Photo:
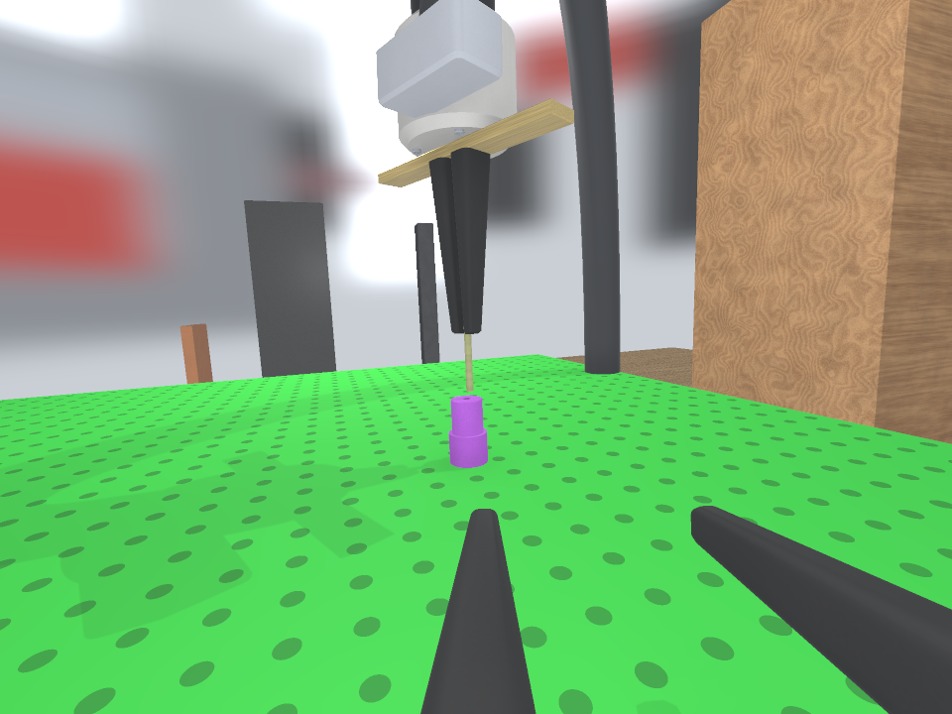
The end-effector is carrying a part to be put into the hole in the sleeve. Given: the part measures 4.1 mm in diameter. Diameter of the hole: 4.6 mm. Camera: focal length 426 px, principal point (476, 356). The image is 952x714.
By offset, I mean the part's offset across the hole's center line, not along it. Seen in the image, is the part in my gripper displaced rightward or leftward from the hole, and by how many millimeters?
Rightward, 2 mm
